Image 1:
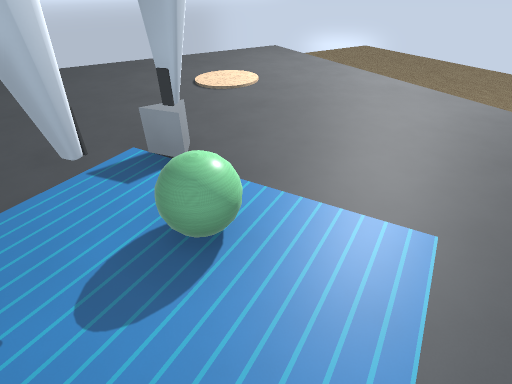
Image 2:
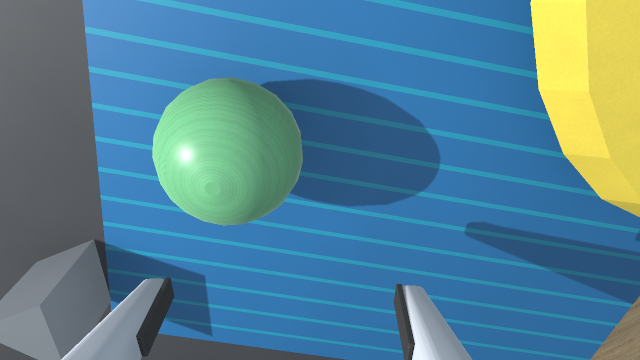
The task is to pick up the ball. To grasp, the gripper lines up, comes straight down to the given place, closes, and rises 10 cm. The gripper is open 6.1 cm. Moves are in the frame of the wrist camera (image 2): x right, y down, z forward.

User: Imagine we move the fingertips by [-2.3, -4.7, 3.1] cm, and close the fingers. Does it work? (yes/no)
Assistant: yes

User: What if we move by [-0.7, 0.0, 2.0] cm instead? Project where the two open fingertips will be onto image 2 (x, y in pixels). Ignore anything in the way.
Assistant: [174, 270] and [362, 275]

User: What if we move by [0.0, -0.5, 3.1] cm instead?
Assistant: [204, 249] and [378, 253]

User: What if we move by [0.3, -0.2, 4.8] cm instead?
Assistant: [224, 250] and [380, 254]
